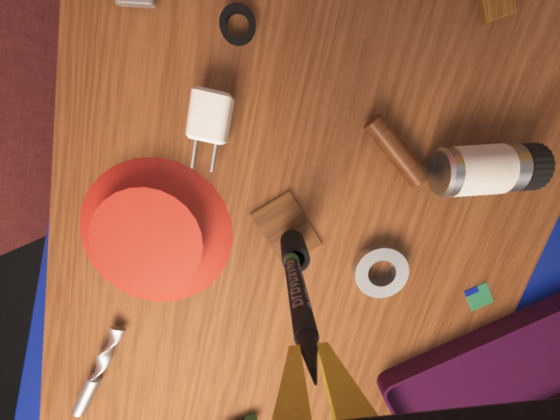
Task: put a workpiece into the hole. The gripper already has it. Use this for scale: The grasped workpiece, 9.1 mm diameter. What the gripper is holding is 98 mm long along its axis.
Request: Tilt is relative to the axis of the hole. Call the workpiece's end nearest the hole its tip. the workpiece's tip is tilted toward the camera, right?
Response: no
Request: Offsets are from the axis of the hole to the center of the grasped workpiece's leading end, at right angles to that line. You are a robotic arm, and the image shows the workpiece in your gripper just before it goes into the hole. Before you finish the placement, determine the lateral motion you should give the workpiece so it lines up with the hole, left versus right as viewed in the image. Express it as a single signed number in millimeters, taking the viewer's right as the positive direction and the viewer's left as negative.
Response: +3.0 mm
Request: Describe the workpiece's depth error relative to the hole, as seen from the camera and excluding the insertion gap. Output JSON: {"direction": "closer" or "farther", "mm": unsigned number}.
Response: {"direction": "closer", "mm": 1.7}
